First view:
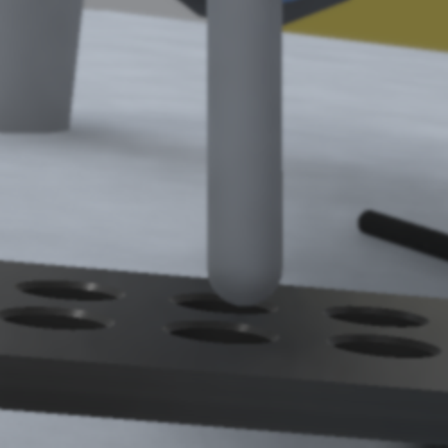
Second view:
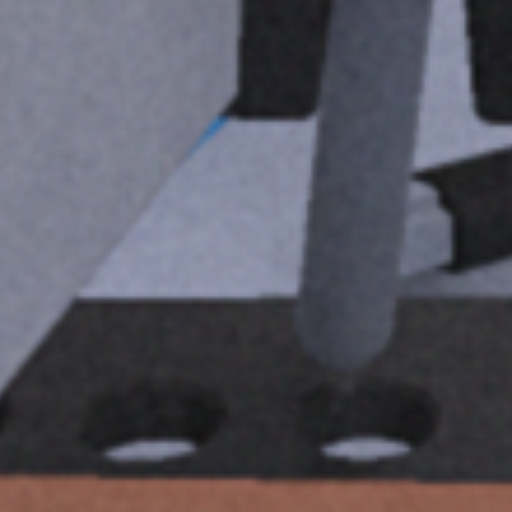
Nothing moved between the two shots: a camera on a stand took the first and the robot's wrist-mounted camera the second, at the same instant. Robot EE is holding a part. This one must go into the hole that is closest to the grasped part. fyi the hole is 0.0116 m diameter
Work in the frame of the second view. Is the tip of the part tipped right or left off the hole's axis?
Left

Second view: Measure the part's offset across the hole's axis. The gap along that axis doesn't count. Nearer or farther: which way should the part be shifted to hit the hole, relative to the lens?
Nearer

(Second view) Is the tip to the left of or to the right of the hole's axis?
Left

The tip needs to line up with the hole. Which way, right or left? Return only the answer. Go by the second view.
Right

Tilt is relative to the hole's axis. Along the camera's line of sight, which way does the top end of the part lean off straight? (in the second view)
Toward the camera

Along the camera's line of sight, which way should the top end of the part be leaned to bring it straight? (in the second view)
Away from the camera
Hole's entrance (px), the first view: (221, 332)
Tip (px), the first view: (245, 305)
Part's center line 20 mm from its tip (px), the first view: (244, 123)
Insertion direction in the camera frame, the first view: [-0.10, 0.99, -0.01]
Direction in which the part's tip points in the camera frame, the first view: [0.02, 0.99, -0.17]
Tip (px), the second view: (339, 358)
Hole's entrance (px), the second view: (366, 415)
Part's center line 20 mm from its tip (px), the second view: (363, 156)
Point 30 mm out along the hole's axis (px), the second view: (367, 76)
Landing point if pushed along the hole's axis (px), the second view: (339, 398)
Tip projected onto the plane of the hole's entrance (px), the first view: (241, 338)
